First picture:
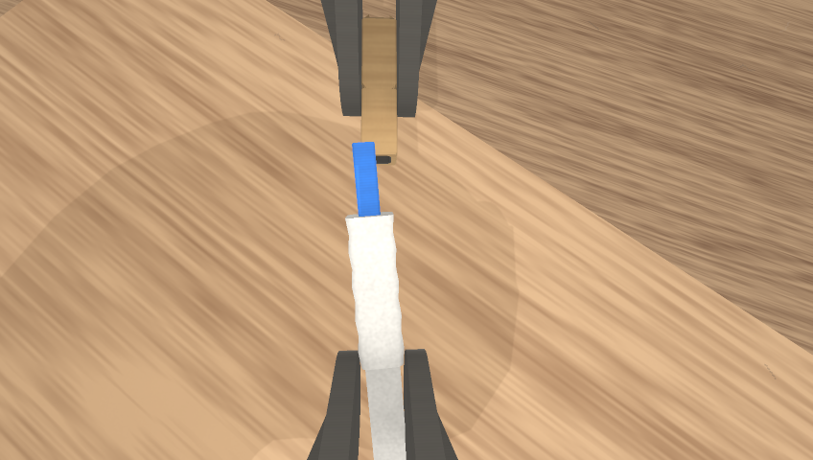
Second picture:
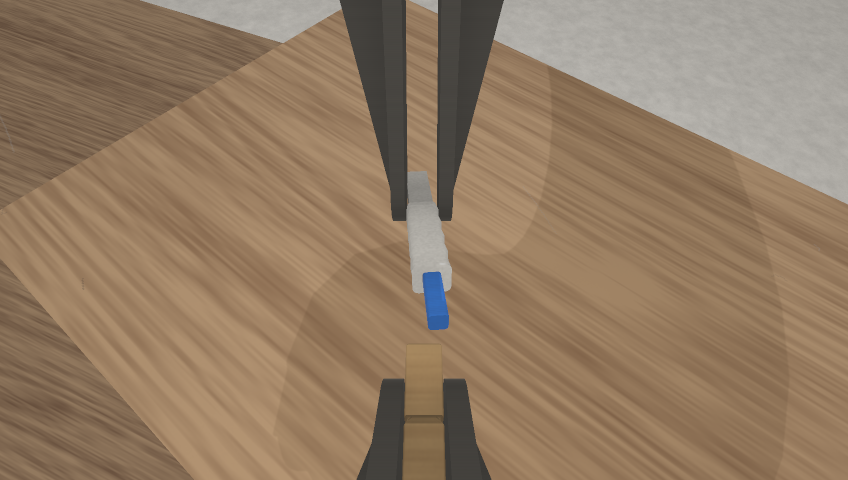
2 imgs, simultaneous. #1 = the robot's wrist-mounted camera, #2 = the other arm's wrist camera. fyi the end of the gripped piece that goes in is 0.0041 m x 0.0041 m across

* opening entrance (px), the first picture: (379, 159)
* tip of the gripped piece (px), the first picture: (363, 143)
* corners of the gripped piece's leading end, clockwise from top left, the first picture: (351, 142), (374, 141), (374, 143), (352, 144)
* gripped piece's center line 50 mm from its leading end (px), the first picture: (385, 396)
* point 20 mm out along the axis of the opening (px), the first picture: (379, 253)
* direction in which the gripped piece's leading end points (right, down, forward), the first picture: [-0.07, -0.99, -0.14]
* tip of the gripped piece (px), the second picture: (438, 322)
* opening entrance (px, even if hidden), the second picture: (424, 350)
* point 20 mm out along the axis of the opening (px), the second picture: (424, 272)
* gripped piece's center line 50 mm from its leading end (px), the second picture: (419, 199)
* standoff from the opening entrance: 0.8 mm
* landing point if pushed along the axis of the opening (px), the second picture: (438, 326)
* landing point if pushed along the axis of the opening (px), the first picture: (363, 138)

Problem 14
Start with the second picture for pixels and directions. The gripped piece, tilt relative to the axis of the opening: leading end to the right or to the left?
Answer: right

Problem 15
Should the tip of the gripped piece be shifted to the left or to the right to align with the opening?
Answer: left

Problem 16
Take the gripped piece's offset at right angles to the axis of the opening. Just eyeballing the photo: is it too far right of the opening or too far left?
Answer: It's too far right.

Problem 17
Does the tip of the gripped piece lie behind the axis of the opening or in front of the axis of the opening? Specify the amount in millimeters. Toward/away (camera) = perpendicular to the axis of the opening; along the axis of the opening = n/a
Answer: in front, 11.0 mm

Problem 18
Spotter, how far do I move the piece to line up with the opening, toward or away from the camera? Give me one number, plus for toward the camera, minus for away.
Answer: -11.0 mm

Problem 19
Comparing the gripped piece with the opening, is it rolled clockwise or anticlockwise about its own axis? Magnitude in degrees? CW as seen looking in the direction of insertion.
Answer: 0°

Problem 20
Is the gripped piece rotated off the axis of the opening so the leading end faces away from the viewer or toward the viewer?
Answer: toward

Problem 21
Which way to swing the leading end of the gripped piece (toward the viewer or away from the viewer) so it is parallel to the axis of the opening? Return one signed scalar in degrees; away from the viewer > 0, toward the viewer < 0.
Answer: 17
